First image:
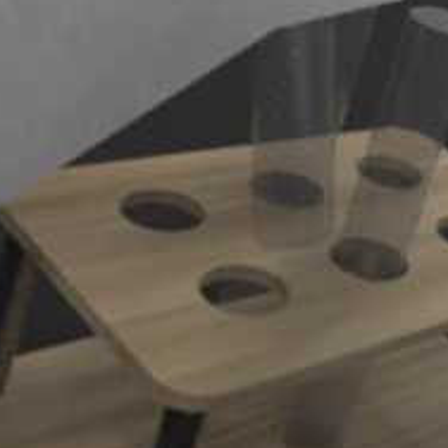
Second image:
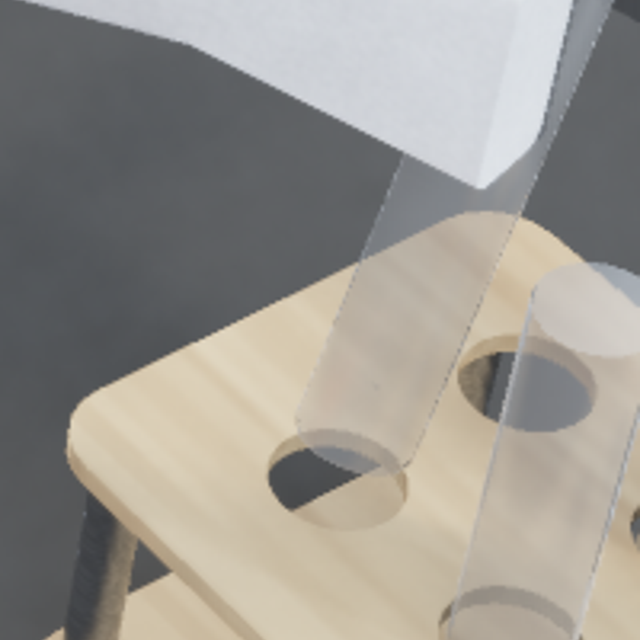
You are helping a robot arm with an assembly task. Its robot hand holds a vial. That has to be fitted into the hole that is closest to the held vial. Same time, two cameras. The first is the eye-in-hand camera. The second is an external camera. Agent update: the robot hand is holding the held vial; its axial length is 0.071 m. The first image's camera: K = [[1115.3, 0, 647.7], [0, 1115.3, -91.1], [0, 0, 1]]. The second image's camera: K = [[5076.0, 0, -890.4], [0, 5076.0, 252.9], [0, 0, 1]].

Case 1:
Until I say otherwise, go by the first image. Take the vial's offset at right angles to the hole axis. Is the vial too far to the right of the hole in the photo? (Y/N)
Y
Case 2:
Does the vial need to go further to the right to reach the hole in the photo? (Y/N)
N
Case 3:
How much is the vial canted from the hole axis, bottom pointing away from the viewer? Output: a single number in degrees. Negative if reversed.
-12
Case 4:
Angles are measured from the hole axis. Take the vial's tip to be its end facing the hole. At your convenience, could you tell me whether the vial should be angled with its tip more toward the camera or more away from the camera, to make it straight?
Away
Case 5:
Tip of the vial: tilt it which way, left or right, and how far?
17° to the left
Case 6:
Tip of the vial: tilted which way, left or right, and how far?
17° to the right
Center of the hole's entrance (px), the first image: (244, 289)
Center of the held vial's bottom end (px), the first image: (294, 239)
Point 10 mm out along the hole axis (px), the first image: (264, 224)
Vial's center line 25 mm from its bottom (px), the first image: (292, 55)
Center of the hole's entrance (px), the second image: (337, 479)
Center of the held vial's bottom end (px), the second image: (350, 444)
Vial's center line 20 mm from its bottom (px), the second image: (435, 246)
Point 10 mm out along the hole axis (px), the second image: (355, 399)
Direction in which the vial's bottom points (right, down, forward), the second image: [-0.23, 0.84, 0.48]
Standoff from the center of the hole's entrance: 8.9 mm
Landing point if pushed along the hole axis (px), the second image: (334, 515)
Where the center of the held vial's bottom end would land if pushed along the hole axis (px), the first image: (276, 296)
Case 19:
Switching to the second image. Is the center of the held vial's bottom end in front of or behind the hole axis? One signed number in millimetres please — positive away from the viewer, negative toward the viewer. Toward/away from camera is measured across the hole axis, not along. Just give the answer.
-4.3
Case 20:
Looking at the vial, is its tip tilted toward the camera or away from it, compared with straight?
toward
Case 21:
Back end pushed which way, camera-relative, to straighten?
Toward the camera.
